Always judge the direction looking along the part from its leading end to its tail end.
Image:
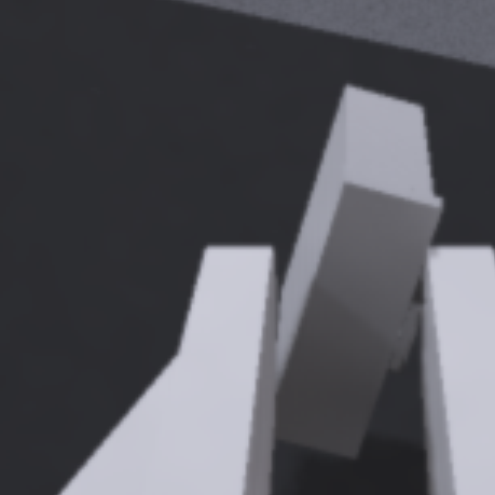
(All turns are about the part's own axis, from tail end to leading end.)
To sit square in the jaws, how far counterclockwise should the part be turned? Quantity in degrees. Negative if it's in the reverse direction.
-16.5
